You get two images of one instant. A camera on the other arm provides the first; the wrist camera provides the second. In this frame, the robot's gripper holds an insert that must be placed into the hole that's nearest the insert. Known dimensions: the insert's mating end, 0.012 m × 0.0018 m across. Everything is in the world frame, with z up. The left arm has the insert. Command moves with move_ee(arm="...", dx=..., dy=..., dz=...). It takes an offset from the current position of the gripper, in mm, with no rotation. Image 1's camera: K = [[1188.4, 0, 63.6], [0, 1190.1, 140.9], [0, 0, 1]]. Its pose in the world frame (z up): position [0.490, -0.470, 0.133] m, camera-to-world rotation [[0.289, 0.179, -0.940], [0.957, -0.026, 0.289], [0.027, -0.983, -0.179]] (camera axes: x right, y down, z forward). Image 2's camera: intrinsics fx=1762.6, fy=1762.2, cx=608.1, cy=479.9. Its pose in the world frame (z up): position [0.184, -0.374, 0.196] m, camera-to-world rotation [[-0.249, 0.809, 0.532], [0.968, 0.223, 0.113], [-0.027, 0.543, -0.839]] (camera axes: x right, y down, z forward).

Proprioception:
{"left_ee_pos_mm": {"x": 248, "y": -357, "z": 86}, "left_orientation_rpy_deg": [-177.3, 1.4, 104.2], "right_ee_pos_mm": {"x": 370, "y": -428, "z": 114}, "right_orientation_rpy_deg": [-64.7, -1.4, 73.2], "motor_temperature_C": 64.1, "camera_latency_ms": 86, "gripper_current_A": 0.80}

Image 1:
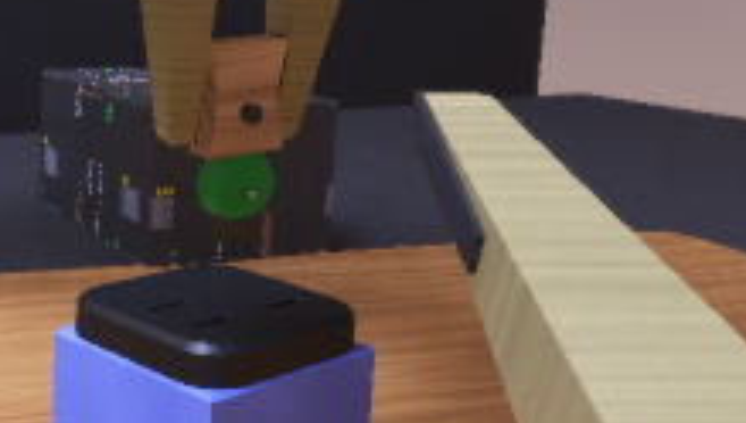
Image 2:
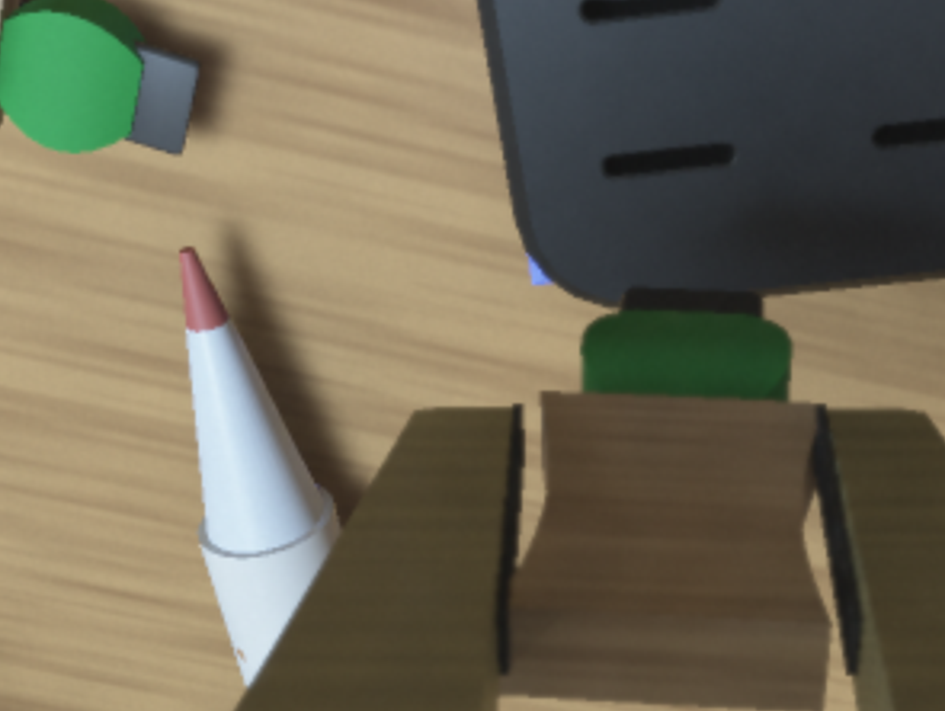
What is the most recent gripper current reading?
0.80 A

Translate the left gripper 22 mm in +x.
move_ee(arm="left", dx=22, dy=0, dz=0)
